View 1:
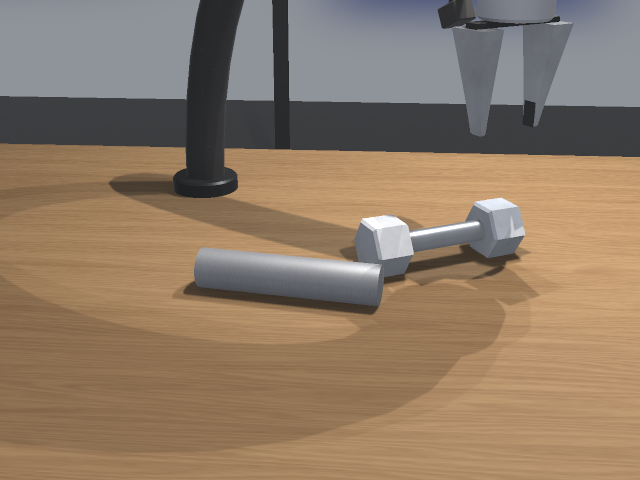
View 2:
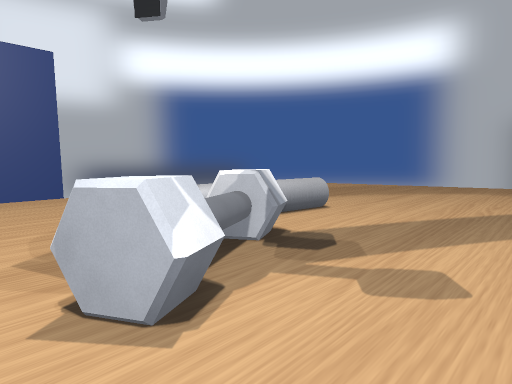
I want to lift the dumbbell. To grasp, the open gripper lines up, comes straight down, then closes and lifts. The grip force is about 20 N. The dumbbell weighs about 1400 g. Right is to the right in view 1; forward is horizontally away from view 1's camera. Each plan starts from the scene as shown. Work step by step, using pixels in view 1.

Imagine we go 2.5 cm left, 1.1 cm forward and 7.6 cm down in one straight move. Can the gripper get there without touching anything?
Path of the gripper's tip: [504, 130] to [473, 194]
Height above the table: 14.7 cm to 7.1 cm
Nothing is in the way.
Answer: Yes

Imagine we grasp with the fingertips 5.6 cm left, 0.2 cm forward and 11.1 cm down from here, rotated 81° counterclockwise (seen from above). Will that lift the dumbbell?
Open fingertips: [428, 218] and [461, 238]
Their height above the table: 3.5 cm
Way in: clear.
The fingers overlap it by 0.5 cm from their tips.
They meet a corner or a slope.
That's too steep for friction to hold.
Answer: No.
